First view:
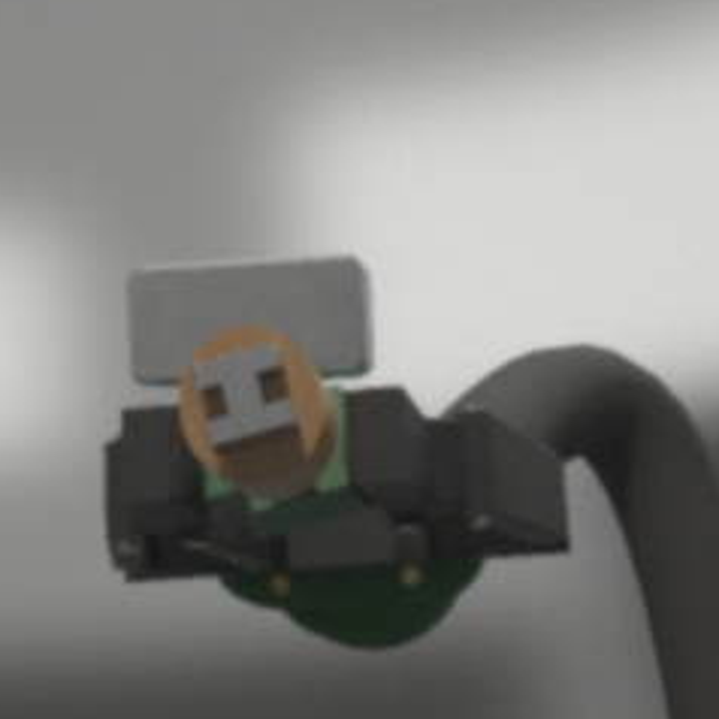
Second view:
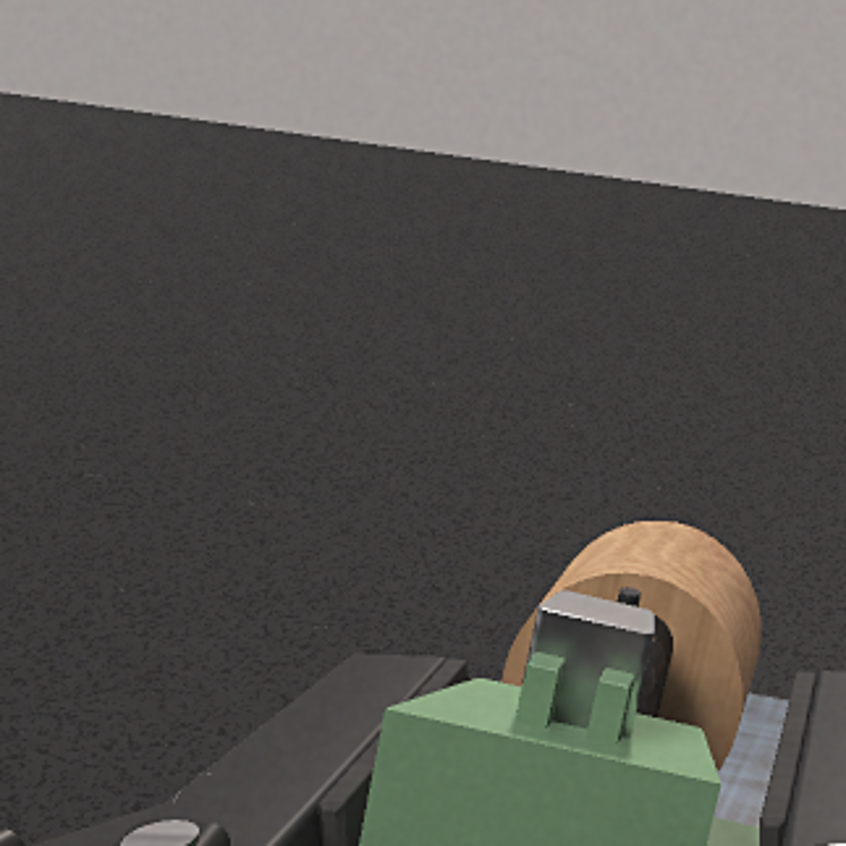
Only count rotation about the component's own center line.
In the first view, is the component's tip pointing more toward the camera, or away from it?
Toward

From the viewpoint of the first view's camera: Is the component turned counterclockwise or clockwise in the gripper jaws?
Counterclockwise

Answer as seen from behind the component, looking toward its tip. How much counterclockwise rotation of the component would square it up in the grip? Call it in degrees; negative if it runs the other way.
12

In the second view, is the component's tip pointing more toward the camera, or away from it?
Away

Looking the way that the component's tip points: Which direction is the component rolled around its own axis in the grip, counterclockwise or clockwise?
Clockwise

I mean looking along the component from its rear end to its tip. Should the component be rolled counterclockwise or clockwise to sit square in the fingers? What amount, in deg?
12° counterclockwise
